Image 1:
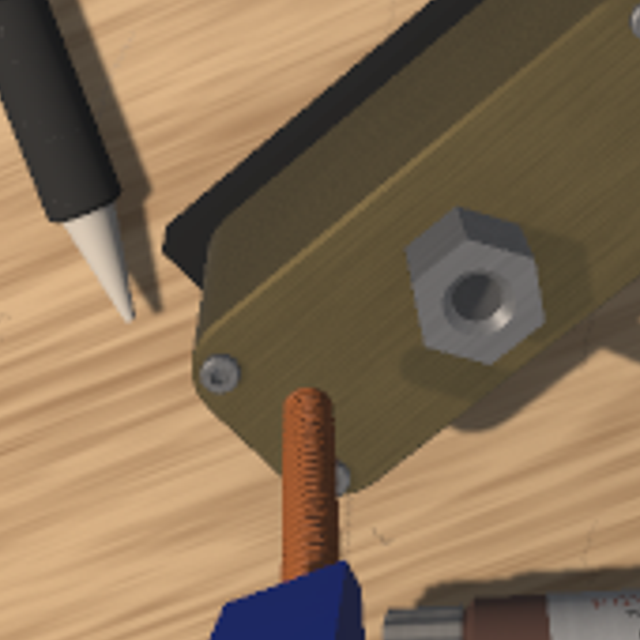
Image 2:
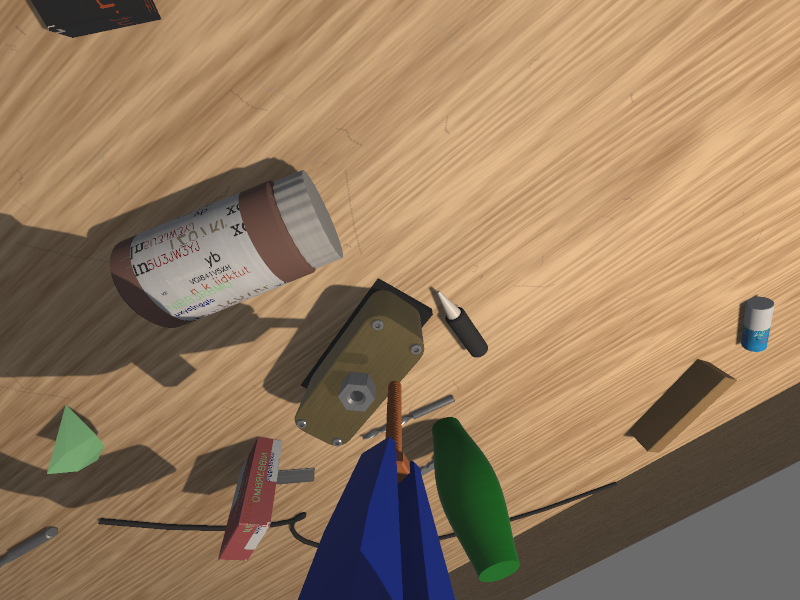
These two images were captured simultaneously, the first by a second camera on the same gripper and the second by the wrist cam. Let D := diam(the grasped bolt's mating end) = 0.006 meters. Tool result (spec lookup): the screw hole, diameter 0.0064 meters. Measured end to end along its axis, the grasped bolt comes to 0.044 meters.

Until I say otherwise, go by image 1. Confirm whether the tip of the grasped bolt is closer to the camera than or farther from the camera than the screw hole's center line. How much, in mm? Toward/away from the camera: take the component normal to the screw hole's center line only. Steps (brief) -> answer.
Image 1: tip at [308, 407], screw hole at [479, 303]
Image 2: tip at [394, 385], screw hole at [356, 398]
Let g be the gap along the axis, d the offset away from image 1's camera, and s the offset to the right in image 1
s ≈ -22.3 mm
In image 1 it looks 5.9 mm out along the axis: 0.49 g + 0.86 d + 0.13 s = 5.9
In image 2 it looks -7.8 mm out along the axis: 0.64 g - 0.64 d + 0.43 s = -7.8
Solving: g = 8.3 mm, d = 5.5 mm
Final answer: farther, 5.5 mm

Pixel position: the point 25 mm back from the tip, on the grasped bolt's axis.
[311, 552]

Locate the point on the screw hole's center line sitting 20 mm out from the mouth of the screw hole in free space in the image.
[506, 393]

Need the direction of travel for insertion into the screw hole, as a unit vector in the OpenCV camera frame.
[-0.05, -0.28, 0.96]

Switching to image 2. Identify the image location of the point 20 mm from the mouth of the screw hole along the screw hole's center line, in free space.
[350, 429]

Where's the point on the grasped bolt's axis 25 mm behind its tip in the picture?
[393, 428]

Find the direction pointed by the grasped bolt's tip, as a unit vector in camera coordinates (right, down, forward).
[0.00, -0.38, 0.93]

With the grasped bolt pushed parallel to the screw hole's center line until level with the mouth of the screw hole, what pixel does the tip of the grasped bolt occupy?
[395, 374]

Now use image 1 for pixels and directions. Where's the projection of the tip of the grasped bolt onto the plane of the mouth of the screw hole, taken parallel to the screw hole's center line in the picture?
[307, 370]
